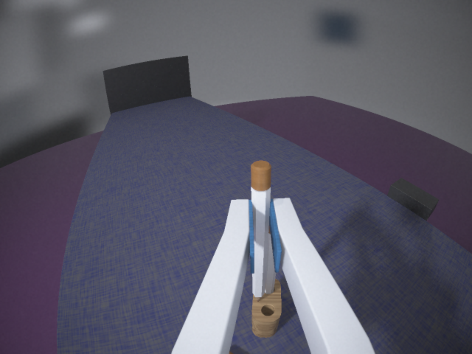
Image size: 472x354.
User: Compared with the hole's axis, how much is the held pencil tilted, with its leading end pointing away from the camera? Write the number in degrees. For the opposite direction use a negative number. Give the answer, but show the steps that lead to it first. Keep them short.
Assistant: If it were straight, the held pencil would be seen about 28° from end-on
It's seen about 28° from end-on
Its upper end leans 28 - 28 = 0°
=> 0

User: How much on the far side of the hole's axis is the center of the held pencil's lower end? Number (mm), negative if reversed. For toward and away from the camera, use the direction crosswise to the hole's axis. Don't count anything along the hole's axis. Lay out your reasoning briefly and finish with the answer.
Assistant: Leading end at [258, 301], hole at [268, 309]
Gap along the axis ≈ 1.2 mm
Pushed straight in, it lands at [258, 301]
Its miss has a component of 7.7 px away from the camera
Scale that way ≈ 1.01 px/mm
Offset = 7.7 / 1.01 = 7.6 mm
=> 7.6
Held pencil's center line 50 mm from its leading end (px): [259, 267]
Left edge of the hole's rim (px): [261, 309]
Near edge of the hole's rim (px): [267, 315]
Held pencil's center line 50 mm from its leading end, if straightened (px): [259, 267]
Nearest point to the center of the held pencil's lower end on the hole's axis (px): [268, 309]
